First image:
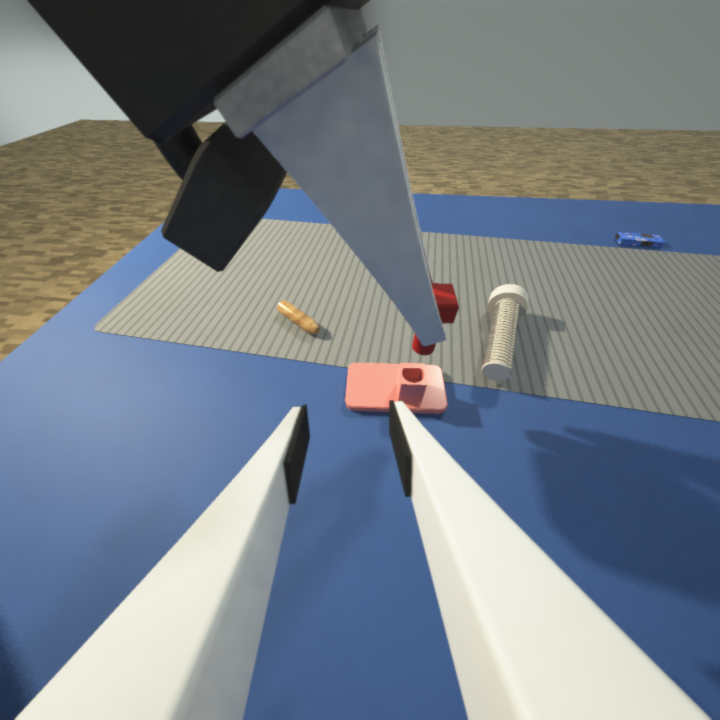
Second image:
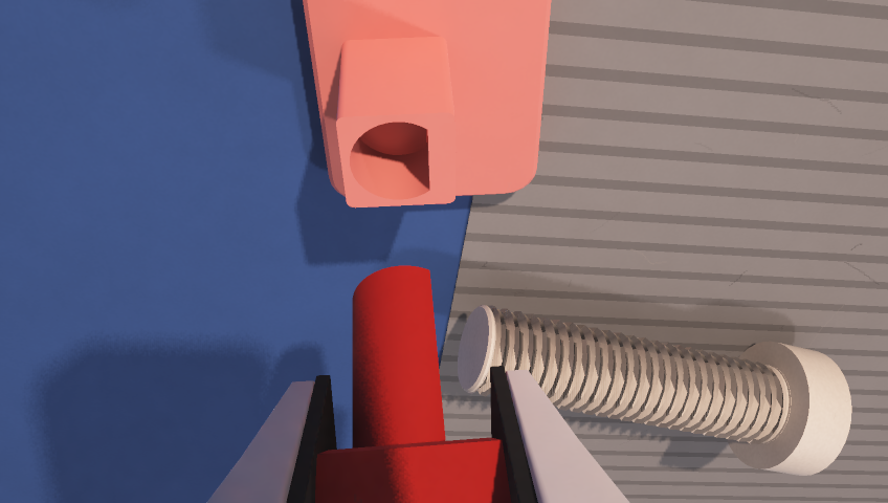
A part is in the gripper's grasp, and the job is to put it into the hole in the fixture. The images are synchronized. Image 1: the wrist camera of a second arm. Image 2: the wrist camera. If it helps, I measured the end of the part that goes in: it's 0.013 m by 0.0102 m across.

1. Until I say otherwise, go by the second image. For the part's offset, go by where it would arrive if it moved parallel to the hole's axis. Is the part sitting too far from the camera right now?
Yes

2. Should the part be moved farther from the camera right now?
No

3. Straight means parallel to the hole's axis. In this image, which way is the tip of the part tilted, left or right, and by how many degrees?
Left, 2 degrees

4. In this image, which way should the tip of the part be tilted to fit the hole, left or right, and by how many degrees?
Right, 2 degrees

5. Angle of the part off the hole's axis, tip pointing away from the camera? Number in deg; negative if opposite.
-1

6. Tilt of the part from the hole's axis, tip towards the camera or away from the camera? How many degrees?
1° towards

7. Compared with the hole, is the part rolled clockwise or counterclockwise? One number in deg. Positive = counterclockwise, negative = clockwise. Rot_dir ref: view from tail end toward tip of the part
0
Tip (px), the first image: (423, 347)
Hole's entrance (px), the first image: (413, 373)
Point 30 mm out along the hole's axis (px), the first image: (420, 342)
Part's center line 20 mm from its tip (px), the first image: (429, 321)
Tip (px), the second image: (402, 300)
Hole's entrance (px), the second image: (398, 162)
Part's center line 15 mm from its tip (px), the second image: (408, 396)
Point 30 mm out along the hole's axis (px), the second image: (401, 310)
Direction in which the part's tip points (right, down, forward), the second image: [-0.08, -0.71, 0.70]
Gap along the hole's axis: 26.1 mm
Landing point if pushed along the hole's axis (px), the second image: (399, 174)
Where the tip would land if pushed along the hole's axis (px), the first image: (416, 373)
